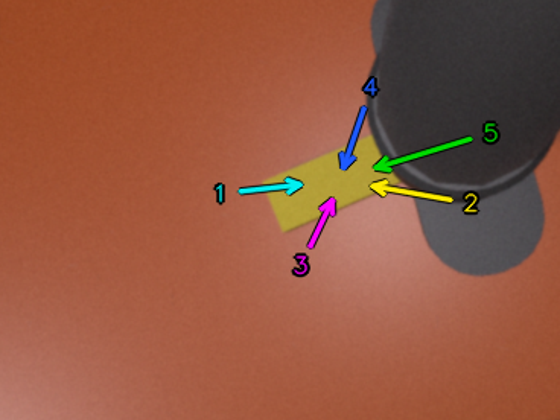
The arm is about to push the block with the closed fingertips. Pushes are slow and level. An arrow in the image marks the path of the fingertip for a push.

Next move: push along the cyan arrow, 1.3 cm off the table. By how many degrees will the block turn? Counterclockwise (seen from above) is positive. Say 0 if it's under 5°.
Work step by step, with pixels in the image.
The push goes from [240, 191] to [300, 184].
In the image, it goes mostly right.
The center of mass is at [339, 179].
The push's line passes through the center of mass.
Pushing right, through the center of mass, slides it with almost no turn.
Answer: 0
